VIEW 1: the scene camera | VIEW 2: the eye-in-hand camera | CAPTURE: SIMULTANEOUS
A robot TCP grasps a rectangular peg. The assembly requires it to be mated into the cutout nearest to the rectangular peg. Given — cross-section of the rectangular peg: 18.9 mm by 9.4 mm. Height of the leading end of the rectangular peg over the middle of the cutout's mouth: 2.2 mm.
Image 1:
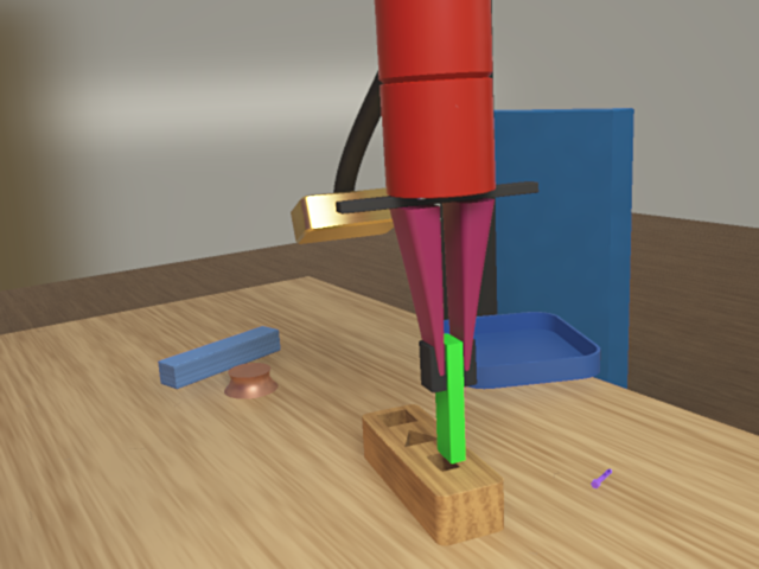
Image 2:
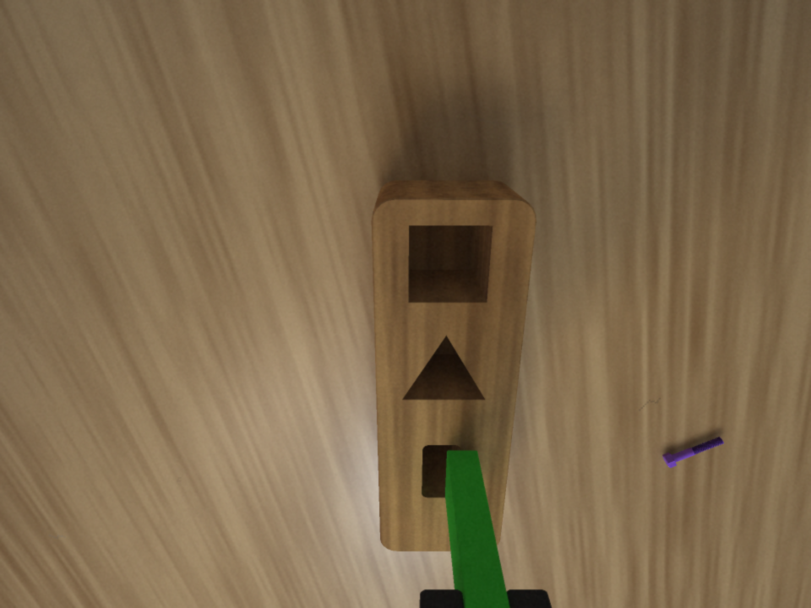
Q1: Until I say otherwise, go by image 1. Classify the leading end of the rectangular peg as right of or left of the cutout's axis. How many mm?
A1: right, 5 mm
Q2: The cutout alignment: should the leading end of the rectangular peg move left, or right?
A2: left
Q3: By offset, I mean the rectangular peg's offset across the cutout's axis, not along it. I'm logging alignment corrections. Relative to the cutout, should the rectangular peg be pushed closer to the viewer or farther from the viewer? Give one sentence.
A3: It should be pushed closer to the viewer.
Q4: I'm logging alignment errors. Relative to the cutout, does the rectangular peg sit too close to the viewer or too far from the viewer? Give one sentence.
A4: It sits too far from the viewer.
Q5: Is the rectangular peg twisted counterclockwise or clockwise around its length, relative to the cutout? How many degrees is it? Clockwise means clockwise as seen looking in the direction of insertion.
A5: 0 deg
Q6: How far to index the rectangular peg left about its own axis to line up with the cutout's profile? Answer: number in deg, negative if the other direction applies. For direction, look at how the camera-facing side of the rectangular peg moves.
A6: 0
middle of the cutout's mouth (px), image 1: (442, 461)
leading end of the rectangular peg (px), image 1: (451, 455)
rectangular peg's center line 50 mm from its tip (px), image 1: (448, 374)
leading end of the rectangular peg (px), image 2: (460, 474)
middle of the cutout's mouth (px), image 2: (440, 472)
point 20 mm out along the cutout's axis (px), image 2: (445, 523)
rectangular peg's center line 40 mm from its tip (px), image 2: (479, 597)
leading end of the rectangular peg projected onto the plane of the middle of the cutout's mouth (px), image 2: (460, 469)
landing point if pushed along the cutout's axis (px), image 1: (451, 458)
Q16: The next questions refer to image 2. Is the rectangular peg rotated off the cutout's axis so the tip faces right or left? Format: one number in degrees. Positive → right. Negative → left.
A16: 0
